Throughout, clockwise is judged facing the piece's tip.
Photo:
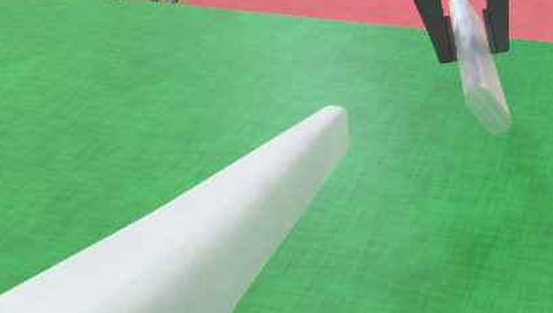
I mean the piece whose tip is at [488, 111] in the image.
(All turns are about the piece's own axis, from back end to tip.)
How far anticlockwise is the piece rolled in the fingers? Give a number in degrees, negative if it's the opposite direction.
25
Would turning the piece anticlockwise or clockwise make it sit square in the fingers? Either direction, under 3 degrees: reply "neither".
Clockwise
